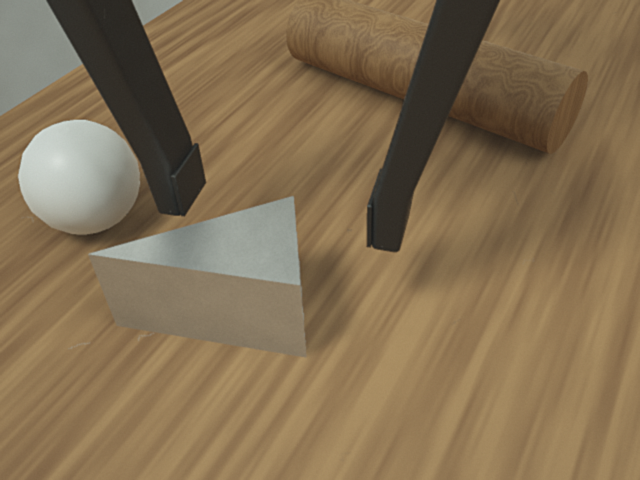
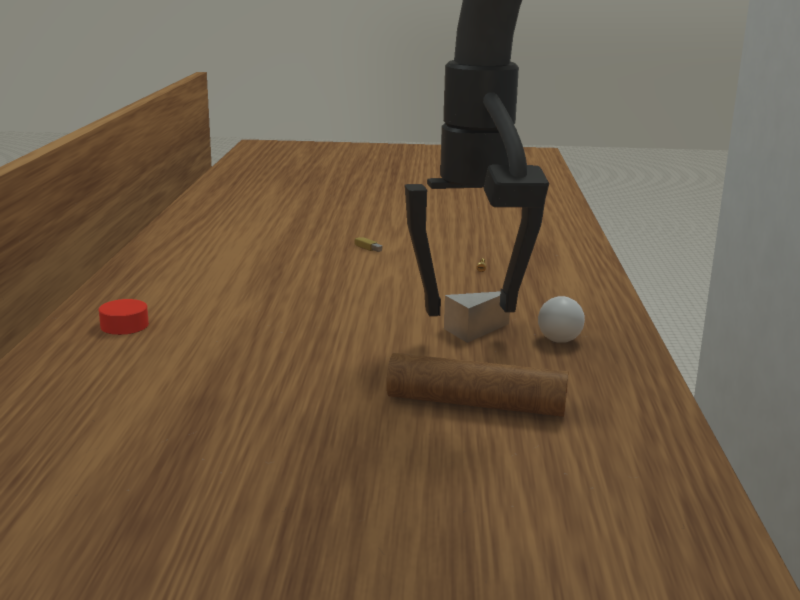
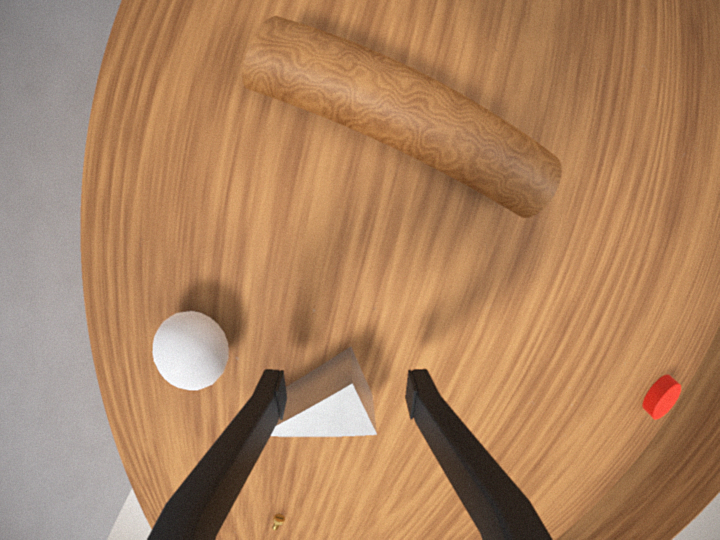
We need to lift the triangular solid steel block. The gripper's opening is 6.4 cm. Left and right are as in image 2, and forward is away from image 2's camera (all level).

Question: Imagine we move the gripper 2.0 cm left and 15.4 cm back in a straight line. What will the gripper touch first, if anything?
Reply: The rod
